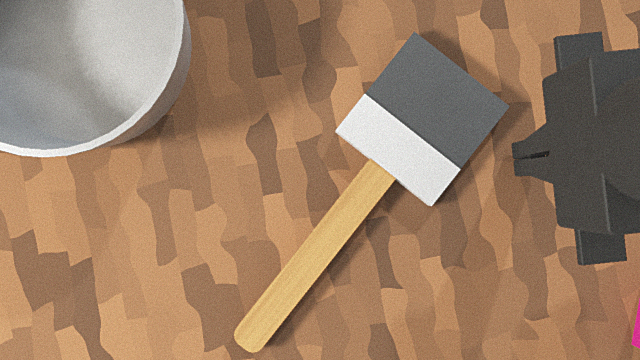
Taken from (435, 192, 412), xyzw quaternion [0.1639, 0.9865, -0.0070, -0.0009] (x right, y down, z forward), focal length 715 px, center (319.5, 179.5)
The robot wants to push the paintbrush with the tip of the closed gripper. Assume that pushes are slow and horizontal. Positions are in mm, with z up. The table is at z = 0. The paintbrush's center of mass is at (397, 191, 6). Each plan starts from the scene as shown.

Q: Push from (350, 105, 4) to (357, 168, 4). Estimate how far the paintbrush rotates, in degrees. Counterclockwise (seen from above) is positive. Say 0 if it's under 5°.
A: -13

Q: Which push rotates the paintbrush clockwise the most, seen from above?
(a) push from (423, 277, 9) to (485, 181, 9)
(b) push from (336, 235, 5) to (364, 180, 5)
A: (a)

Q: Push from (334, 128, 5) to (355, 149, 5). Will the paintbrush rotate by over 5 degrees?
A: No.

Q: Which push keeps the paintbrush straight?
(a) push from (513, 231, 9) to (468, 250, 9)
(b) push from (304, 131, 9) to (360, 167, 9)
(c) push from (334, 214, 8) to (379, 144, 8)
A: (b)
